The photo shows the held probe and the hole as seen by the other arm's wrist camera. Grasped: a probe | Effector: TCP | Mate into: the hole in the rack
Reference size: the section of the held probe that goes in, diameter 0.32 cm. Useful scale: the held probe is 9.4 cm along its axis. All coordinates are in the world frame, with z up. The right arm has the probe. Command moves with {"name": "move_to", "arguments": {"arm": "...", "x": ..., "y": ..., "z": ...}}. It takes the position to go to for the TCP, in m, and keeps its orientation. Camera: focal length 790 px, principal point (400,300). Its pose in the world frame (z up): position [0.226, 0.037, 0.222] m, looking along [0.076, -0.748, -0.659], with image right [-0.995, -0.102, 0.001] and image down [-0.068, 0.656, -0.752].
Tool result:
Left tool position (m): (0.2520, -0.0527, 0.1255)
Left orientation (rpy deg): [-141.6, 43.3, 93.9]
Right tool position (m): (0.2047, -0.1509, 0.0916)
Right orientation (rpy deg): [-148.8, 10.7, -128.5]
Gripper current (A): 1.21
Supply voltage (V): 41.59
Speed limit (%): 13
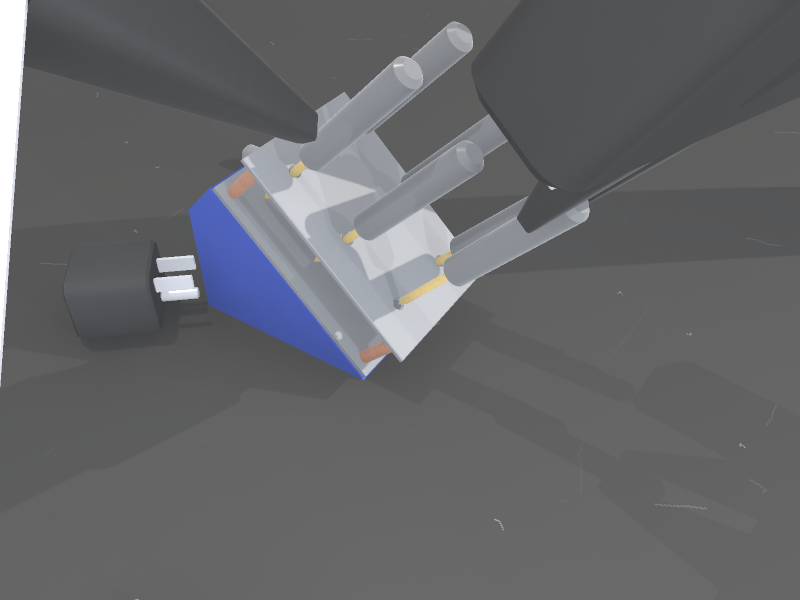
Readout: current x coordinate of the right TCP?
0.2047

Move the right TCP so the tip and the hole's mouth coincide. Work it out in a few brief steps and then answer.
Now at (0.2047, -0.1509, 0.0916)
Move by (0.0001, 0.0000, -0.0001)
x: 0.2047 + 0.0001 = 0.2048
y: -0.1509 + 0.0000 = -0.1509
z: 0.0916 - 0.0001 = 0.0915
=> {"name": "move_to", "arguments": {"arm": "right", "x": 0.2048, "y": -0.1509, "z": 0.0915}}

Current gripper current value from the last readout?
1.21 A
